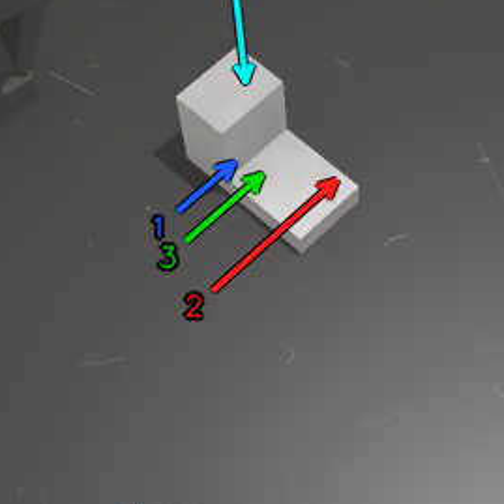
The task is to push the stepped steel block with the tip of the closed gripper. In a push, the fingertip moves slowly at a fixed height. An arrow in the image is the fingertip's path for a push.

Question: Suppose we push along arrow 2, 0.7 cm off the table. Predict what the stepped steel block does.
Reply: It slides, and turns counterclockwise by about 45° (seen from above).
